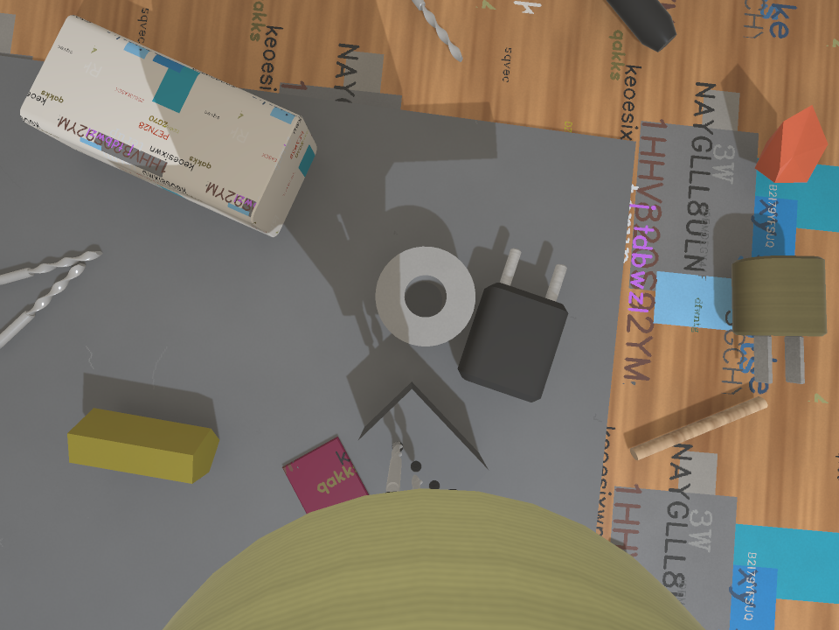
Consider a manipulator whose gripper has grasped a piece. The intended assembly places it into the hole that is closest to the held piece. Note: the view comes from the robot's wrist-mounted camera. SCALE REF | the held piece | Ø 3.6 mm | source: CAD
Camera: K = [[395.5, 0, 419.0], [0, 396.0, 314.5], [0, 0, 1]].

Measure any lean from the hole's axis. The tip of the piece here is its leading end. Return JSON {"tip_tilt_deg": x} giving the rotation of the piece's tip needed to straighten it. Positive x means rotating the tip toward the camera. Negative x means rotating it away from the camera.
{"tip_tilt_deg": 4.0}
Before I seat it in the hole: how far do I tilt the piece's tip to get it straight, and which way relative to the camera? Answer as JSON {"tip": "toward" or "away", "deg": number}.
{"tip": "toward", "deg": 4.0}
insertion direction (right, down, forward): [-0.02, 0.04, 1.00]
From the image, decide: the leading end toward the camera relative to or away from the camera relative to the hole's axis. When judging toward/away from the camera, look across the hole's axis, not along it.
away
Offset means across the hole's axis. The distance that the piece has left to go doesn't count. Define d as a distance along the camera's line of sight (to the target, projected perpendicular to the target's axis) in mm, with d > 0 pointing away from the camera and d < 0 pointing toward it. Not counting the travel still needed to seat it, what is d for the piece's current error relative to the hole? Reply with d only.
2
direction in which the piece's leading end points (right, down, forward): [-0.04, 0.11, 0.99]
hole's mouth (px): (415, 466)
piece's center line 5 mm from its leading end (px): (417, 484)
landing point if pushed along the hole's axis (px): (416, 473)
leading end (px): (416, 479)
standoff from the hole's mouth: 0.006 m
